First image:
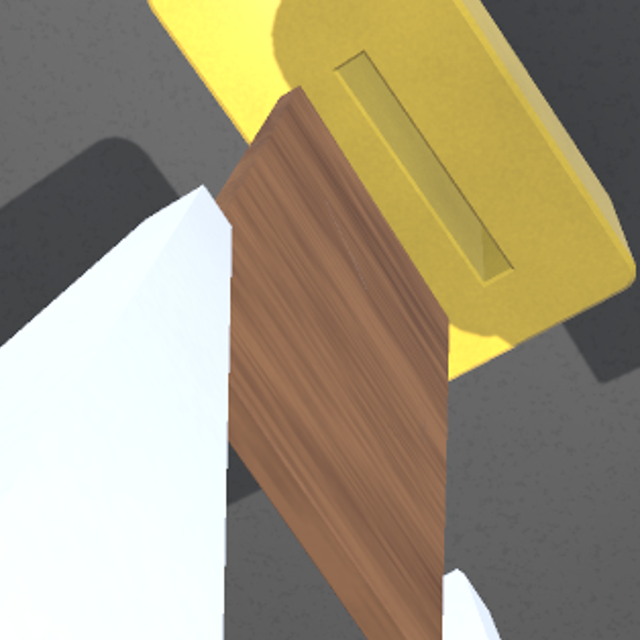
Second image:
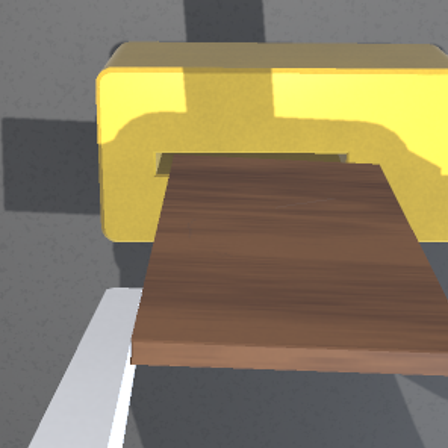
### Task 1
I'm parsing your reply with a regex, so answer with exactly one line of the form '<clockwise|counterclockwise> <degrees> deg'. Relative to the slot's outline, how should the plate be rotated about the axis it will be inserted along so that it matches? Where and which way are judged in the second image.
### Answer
counterclockwise 3 deg
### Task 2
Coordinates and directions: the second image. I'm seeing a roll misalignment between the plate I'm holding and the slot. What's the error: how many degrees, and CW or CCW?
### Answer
3° CW
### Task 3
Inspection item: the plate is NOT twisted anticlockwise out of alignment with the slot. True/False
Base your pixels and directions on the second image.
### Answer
True
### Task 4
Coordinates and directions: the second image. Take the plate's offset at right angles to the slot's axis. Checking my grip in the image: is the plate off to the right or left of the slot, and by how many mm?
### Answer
Right, 5.0 mm
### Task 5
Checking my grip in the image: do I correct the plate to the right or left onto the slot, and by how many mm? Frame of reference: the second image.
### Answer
Left, 5.0 mm
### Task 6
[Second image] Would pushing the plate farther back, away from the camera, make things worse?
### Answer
No
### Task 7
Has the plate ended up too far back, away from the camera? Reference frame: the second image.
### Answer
No
